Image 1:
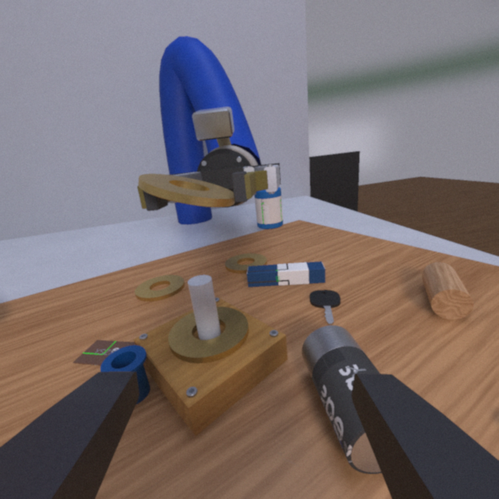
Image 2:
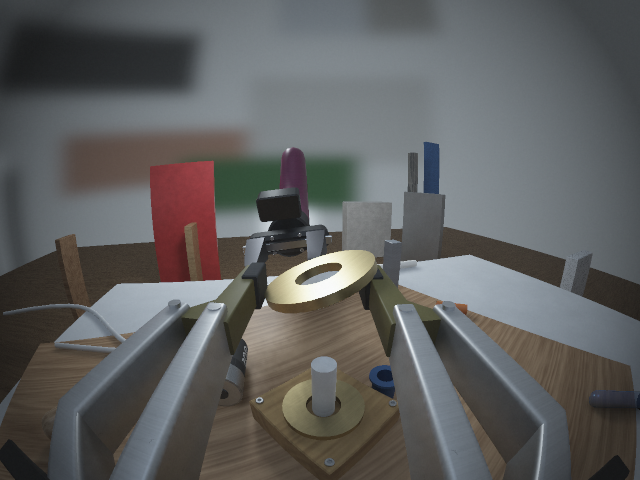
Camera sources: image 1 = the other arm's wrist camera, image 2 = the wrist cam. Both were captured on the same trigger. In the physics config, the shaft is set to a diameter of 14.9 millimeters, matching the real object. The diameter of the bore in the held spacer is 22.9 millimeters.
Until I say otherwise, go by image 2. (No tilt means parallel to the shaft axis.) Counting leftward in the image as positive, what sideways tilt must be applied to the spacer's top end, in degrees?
-18.8°
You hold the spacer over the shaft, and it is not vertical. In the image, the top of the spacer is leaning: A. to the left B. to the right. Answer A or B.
A
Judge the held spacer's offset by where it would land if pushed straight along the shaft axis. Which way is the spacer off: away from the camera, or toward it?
toward
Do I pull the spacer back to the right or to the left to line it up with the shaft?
right
